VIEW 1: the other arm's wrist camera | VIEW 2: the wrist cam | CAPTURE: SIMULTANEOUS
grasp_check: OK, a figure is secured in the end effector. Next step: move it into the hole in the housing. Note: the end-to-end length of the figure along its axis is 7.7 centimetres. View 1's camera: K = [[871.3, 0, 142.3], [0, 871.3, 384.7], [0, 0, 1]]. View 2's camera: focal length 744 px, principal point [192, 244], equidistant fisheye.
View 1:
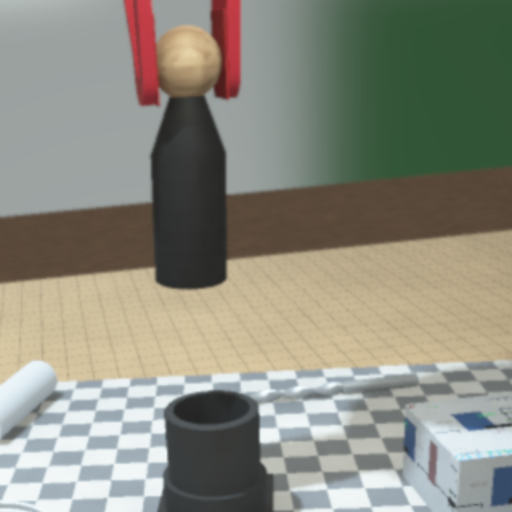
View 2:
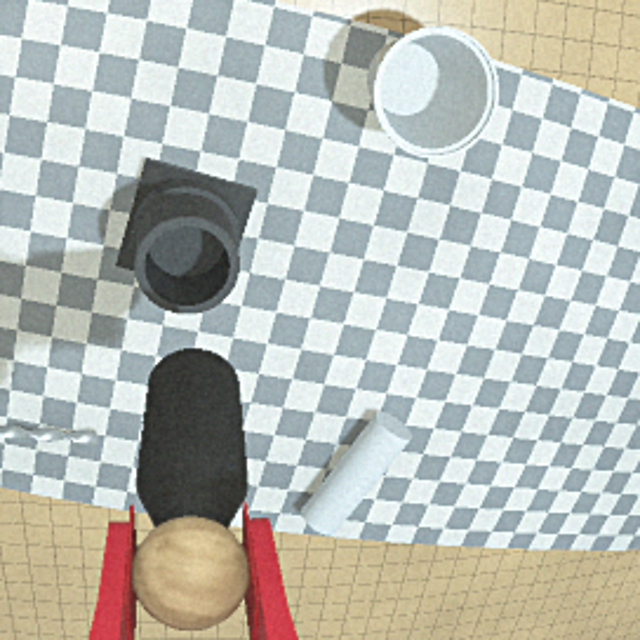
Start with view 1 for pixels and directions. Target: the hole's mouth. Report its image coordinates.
[211, 408]
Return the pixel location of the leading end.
[191, 280]
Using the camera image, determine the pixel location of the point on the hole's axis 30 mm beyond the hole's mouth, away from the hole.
[206, 320]
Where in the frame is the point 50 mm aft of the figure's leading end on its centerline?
[187, 121]
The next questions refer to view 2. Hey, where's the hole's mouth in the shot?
[187, 267]
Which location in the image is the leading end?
[193, 387]
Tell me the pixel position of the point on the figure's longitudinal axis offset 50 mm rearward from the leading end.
[191, 515]
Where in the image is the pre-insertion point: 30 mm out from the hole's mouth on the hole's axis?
[189, 310]
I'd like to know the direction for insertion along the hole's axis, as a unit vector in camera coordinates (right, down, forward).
[-0.02, -0.34, 0.94]
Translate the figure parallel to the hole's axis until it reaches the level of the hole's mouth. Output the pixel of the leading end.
[190, 322]
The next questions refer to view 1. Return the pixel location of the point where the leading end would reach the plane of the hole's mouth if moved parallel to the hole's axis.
[197, 388]
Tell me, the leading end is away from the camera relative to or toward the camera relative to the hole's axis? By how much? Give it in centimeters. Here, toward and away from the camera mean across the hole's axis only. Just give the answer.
away, 1.75 cm
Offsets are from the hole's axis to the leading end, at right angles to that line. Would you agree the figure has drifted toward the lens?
No
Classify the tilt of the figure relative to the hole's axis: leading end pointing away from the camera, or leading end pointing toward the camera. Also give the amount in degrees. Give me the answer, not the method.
0°
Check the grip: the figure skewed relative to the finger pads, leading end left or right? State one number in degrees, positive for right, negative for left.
-2
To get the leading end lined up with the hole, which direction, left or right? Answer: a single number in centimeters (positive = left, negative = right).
-0.43
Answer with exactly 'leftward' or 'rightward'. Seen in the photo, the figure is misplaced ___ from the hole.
leftward
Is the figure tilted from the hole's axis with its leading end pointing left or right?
left
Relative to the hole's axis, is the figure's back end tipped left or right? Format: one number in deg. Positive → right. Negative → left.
+2
